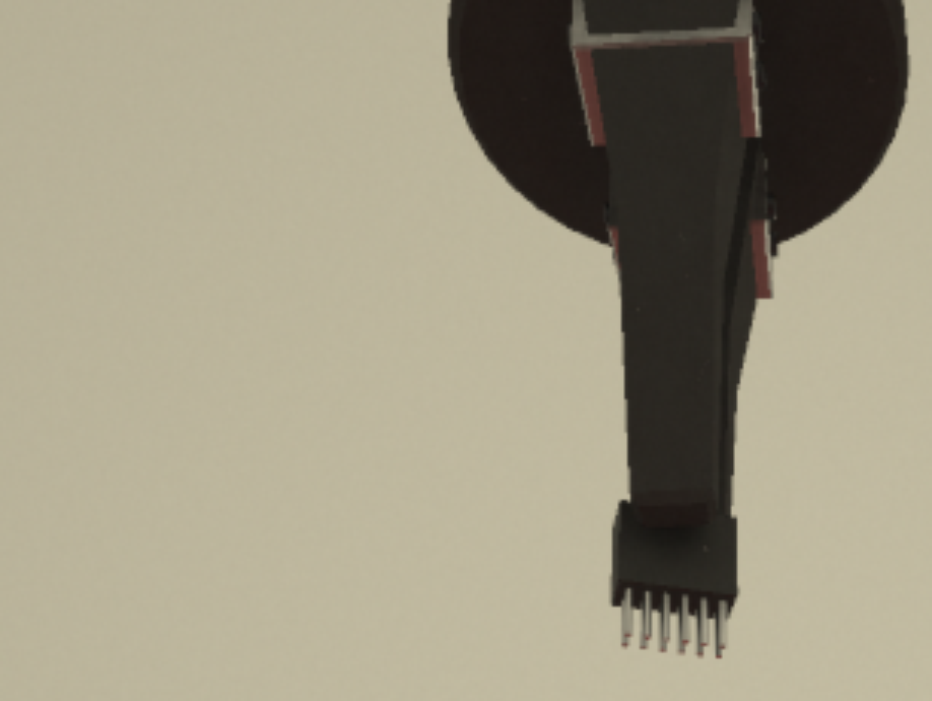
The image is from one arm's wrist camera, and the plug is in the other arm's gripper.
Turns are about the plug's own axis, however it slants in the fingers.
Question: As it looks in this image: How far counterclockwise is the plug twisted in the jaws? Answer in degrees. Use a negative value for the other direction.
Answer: -18
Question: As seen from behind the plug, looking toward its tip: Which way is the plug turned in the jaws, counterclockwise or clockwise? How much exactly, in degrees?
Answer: Counterclockwise, 18 degrees
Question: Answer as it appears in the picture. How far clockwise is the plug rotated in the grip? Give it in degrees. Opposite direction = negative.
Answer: +18
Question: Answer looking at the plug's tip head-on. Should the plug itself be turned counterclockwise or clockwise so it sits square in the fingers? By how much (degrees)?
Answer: Counterclockwise, 18 degrees
